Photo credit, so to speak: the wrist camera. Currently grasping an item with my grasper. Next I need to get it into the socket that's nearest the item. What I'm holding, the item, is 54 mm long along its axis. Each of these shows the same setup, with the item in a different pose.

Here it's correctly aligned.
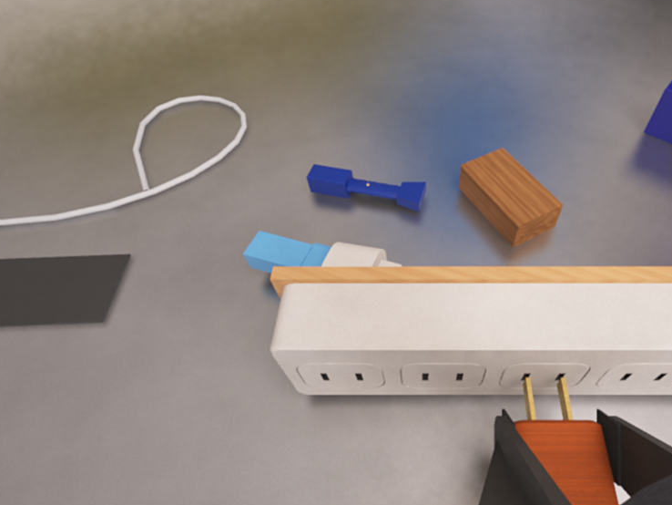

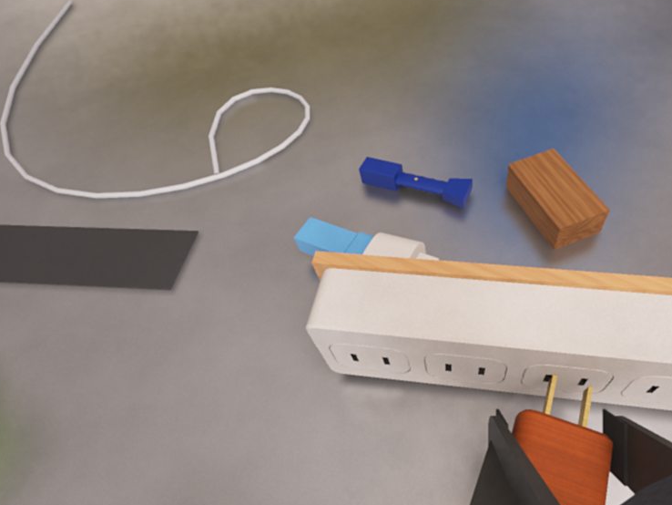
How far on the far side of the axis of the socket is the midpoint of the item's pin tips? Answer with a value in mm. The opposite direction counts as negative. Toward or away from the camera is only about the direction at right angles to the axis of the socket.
-1.7
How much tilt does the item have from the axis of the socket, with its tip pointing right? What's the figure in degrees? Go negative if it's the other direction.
12
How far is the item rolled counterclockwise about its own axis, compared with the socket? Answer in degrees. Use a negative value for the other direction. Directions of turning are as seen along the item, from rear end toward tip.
-3
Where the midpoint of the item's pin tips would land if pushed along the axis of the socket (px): (570, 378)
